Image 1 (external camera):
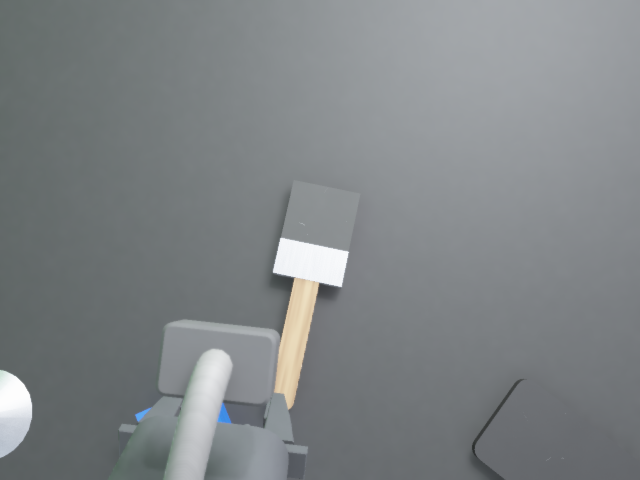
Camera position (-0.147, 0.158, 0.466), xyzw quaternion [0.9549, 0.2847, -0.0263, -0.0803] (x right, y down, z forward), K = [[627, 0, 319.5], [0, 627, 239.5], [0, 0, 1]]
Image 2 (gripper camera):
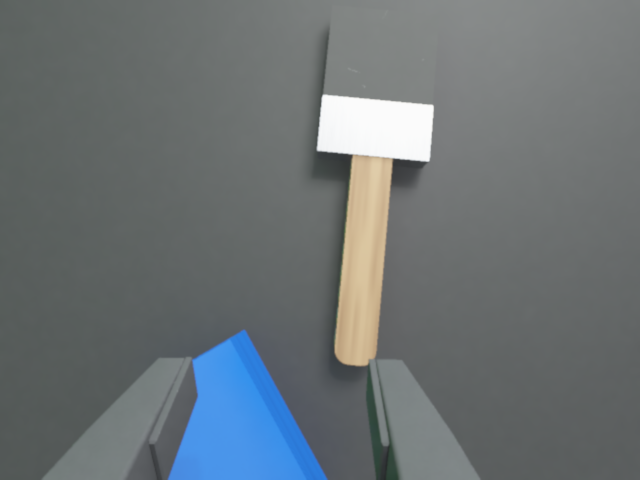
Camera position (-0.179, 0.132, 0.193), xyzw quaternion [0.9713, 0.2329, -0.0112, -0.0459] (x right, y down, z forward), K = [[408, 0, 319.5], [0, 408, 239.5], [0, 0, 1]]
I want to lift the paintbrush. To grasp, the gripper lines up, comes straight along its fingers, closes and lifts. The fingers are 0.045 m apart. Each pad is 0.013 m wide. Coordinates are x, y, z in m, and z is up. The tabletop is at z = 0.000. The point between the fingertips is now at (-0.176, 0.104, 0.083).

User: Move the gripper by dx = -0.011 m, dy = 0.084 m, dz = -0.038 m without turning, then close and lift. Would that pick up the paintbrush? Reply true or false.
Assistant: false

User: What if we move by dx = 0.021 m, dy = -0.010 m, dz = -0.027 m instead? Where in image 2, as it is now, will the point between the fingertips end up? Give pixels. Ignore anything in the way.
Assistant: (331, 415)

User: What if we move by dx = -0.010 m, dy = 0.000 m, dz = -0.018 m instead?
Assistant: (257, 347)

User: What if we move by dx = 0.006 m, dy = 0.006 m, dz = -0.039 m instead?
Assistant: (315, 343)
